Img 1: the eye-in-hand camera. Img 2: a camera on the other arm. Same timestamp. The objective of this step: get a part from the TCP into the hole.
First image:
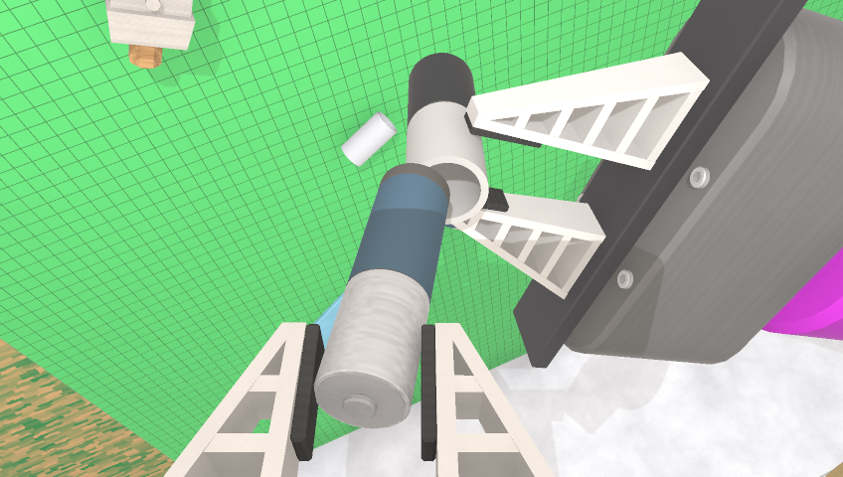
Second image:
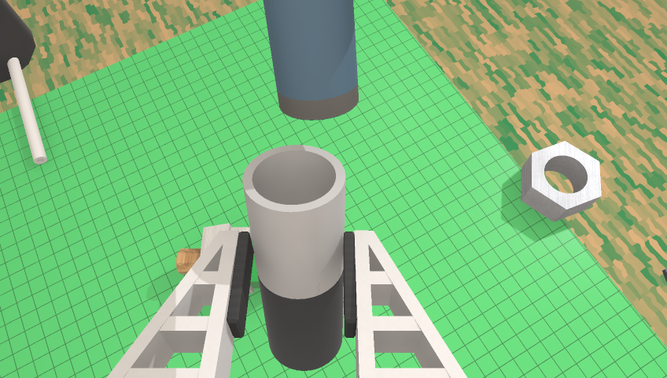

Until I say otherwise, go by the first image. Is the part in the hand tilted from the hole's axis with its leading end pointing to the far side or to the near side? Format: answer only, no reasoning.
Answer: Near side
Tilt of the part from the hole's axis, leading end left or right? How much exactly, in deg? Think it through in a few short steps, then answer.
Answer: Leading end at (415, 191)
50 mm back along its center line: (360, 402)
If it were straight, that would be at (412, 398)
The difference has a component of 52.7 px left
At about 7.06 px/mm, that's 52.7 / 7.06 = 7.5 mm
Its back end leans asin(7.5 / 50) = 9° that way, so its leading end points right
So: Right, 9°
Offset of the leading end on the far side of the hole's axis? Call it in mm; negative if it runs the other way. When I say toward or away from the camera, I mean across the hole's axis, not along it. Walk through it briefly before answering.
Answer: The first image: leading end at (415, 191), hole at (446, 191)
The second image: leading end at (319, 103), hole at (294, 175)
Let g be the gap along the axis, d the offset away from the first image's camera, and s the offset to the right in the first image
s ≈ -6.7 mm
In the first image it looks -0.4 mm out along the axis: 0.58 g + 0.81 d + 0.03 s = -0.4
In the second image it looks 12.6 mm out along the axis: 0.76 g - 0.15 d - 0.63 s = 12.6
Solving: g = 9.6 mm, d = -7.1 mm
So: -7.1
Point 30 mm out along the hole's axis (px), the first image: (451, 286)
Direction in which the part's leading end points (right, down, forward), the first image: [0.15, -0.66, 0.74]
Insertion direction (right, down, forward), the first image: [0.00, -0.64, 0.77]
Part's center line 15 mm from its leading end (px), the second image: (310, 19)
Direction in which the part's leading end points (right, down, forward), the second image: [0.08, 0.82, 0.56]
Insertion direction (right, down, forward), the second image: [0.00, 0.74, 0.67]
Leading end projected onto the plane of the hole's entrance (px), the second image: (320, 146)
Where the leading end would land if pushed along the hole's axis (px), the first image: (415, 164)
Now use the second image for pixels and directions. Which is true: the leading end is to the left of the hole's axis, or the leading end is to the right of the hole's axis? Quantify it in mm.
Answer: Right, 5.1 mm
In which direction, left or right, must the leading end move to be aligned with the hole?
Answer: Left
